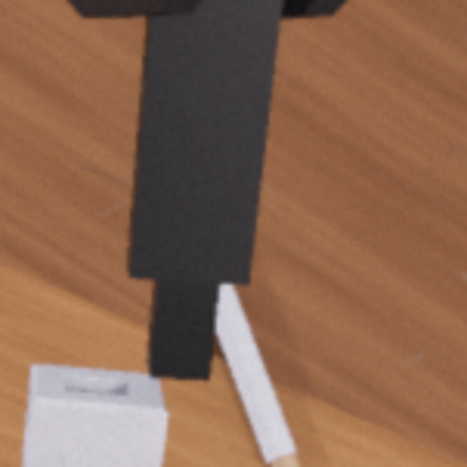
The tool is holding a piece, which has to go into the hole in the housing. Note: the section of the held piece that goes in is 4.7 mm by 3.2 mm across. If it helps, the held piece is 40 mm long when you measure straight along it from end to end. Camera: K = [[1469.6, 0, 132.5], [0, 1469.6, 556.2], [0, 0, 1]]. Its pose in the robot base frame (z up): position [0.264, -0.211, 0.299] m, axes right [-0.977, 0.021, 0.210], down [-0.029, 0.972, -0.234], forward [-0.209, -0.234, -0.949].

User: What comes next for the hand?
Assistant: Tilt the piece's back end 2 degrees right, pivoting on its tip. Shift the piece 6 mm left and 1 mm away from the camera. Then guide it straight in.
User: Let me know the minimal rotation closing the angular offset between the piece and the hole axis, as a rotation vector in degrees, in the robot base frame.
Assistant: [0, -1, -2]
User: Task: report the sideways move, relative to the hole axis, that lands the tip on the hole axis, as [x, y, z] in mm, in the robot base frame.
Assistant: [5.6, -1.7, -2.1]
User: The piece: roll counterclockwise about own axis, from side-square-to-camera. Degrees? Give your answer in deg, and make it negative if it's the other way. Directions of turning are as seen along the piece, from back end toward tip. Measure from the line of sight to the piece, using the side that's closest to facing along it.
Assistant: 8
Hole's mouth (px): x=98, y=385
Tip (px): x=177, y=373
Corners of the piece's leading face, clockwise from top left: x=145, y=365, x=205, y=368, x=210, y=381, x=149, y=378
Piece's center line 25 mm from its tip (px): x=210, y=35
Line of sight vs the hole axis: 72 degrees
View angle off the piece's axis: 72 degrees
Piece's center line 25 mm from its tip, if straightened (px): x=223, y=37
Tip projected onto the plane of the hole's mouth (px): x=173, y=400
